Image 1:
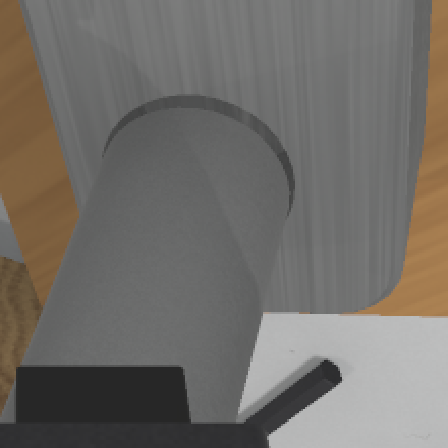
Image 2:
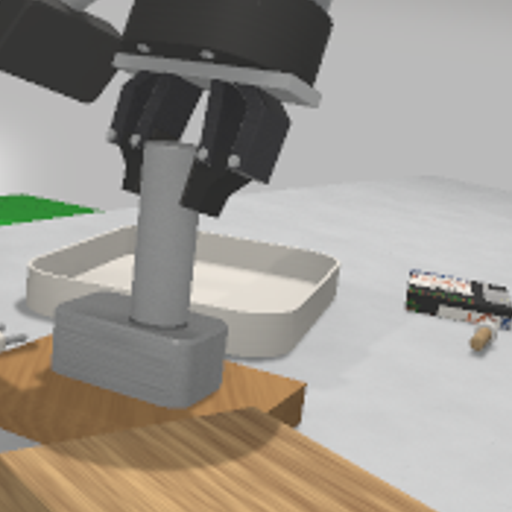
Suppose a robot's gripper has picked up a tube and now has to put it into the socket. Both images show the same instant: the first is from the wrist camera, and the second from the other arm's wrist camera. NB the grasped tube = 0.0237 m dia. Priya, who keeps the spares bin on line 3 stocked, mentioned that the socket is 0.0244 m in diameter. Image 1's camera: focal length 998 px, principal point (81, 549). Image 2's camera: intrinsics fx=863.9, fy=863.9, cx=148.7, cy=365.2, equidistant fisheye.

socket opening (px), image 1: (195, 183)
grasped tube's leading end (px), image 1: (192, 193)
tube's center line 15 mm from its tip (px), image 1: (165, 280)
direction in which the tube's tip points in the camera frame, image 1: [0.27, -0.84, 0.48]
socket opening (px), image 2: (158, 321)
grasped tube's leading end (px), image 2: (158, 316)
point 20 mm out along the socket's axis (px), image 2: (163, 273)
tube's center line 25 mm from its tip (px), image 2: (164, 256)
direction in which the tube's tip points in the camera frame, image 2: [-0.09, 0.94, 0.34]
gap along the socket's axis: 1.9 mm
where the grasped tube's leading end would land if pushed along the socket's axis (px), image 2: (158, 321)
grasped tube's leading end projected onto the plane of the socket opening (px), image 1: (195, 183)
